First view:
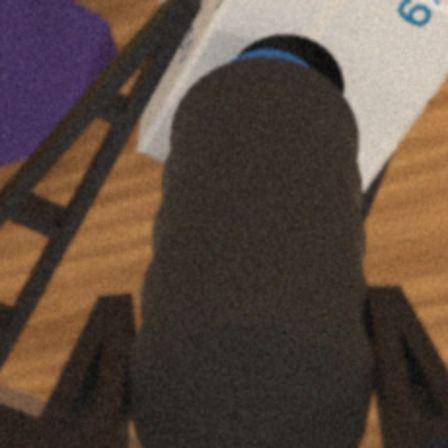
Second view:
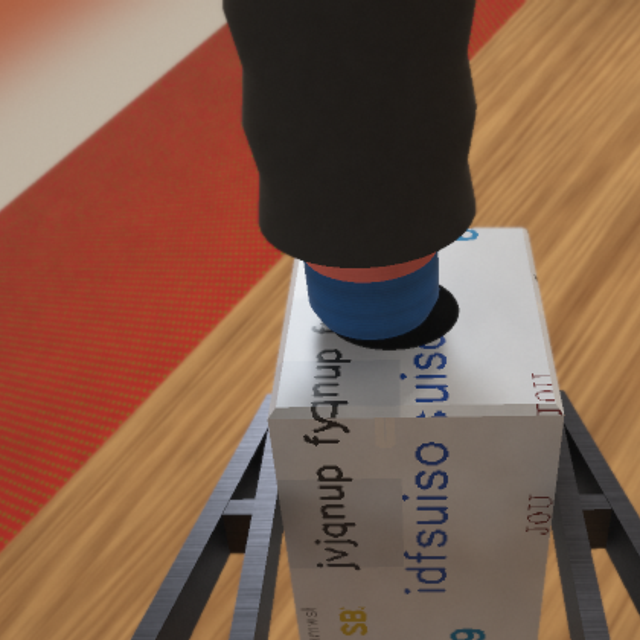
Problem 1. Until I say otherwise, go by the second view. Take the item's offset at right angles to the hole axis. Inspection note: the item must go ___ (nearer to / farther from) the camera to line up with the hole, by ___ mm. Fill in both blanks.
Farther from, 1.4 mm

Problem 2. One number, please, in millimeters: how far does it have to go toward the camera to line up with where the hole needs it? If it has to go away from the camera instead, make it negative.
-1.4 mm

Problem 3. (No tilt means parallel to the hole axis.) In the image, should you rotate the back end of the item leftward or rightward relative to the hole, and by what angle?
Rightward, 1.6°

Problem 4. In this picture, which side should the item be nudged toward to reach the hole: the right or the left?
It should be nudged toward the right.

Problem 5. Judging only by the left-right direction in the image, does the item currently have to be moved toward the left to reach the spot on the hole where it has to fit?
No
